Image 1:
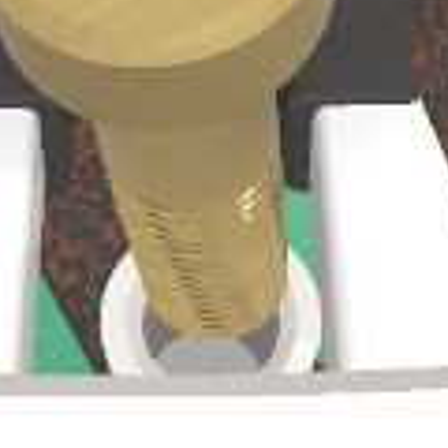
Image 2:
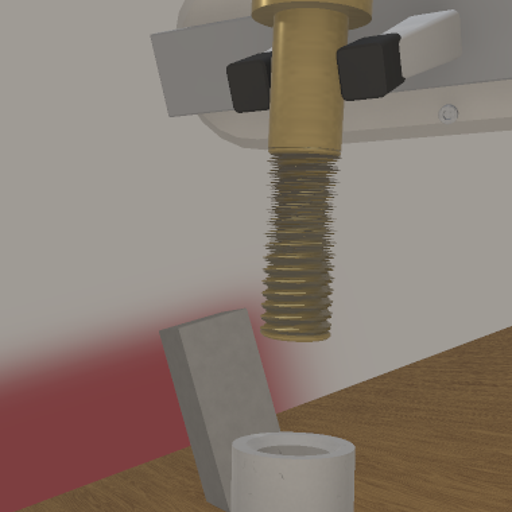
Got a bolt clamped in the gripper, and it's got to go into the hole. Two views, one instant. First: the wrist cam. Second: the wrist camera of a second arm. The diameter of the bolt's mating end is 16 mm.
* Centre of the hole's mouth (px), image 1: (211, 320)
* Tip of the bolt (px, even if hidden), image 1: (215, 274)
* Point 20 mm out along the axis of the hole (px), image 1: (214, 282)
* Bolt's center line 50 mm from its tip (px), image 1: (179, 73)
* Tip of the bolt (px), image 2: (295, 335)
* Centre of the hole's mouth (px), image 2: (293, 444)
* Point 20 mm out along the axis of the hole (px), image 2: (295, 353)
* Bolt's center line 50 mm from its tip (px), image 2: (307, 100)
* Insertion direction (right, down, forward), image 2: [-0.02, 1.00, 0.01]
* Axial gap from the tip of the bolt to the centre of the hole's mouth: 23.8 mm
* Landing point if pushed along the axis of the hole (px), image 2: (293, 444)
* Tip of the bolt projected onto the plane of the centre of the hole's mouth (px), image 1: (211, 320)
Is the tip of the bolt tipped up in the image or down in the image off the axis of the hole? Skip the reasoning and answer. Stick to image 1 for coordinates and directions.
Down
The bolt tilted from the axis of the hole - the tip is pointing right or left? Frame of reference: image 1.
Right
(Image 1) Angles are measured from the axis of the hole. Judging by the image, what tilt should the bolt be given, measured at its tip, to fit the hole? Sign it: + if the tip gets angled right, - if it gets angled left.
-4.3°
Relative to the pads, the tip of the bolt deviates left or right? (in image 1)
Right
